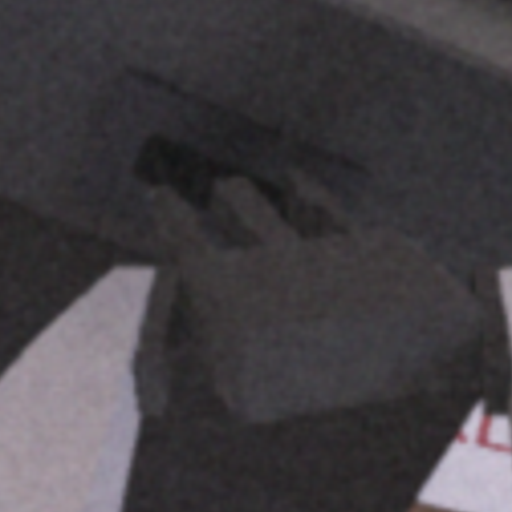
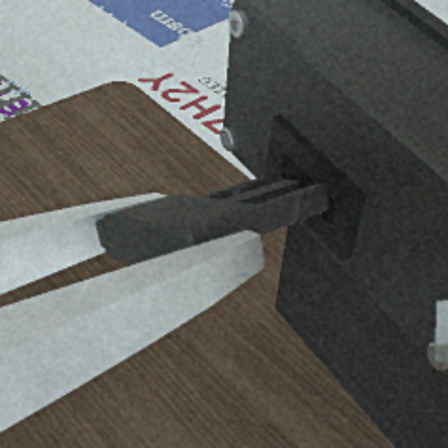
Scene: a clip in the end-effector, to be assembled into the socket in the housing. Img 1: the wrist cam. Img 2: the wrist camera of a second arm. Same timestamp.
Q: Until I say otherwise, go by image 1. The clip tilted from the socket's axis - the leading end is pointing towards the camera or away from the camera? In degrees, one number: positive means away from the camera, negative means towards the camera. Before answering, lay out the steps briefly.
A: Leading end at (228, 201)
30 mm back along its center line: (303, 292)
If it were straight, that would be at (202, 337)
The difference has a component of 53.3 px towards the camera
At about 8.46 px/mm, that's 53.3 / 8.46 = 6.3 mm
Its back end leans asin(6.3 / 30) = 12° that way, so its leading end points away from the camera
Answer: 12
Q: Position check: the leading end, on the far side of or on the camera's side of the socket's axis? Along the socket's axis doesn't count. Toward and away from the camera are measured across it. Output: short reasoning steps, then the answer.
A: Image 1: leading end at (228, 201), socket at (217, 187)
Image 2: leading end at (294, 193), socket at (307, 188)
Let g be the gap along the axis, d the offset away from image 1's camera, and s the offset to the right in image 1
s ≈ 1.6 mm
In image 1 it looks 1.3 mm out along the axis: 0.46 g + 0.89 d - 0.01 s = 1.3
In image 2 it looks 3.1 mm out along the axis: 0.86 g + 0.29 d - 0.43 s = 3.1
Solving: g = 4.7 mm, d = -1.0 mm
Answer: Camera's side
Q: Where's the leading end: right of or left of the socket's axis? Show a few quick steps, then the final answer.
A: Leading end at (228, 201), socket at (217, 187)
Gap along the axis ≈ 4.7 mm
Pushed straight in, it lands at (232, 183)
Its miss has a component of 13.1 px right
Scale that way ≈ 8.26 px/mm
Offset = 13.1 / 8.26 = 1.6 mm
Answer: Right
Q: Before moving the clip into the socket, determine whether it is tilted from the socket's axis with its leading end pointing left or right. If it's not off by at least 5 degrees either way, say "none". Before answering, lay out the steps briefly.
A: Leading end at (228, 201)
30 mm back along its center line: (303, 292)
If it were straight, that would be at (202, 337)
The difference has a component of 90.0 px right
At about 10.14 px/mm, that's 90.0 / 10.14 = 8.9 mm
Its back end leans asin(8.9 / 30) = 17° that way, so its leading end points left
Answer: Left
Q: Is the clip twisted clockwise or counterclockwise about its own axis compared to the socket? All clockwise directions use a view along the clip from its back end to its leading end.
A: Counterclockwise
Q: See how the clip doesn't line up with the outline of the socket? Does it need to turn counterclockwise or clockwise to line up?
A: clockwise
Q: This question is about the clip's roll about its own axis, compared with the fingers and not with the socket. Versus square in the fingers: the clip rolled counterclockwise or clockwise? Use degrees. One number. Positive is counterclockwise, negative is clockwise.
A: 1
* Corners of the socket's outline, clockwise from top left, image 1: (149, 130), (308, 197), (285, 243), (127, 177)
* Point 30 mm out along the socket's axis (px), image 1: (190, 317)
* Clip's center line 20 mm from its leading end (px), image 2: (237, 212)
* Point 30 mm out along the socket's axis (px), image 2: (193, 229)
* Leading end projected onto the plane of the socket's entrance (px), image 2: (311, 187)
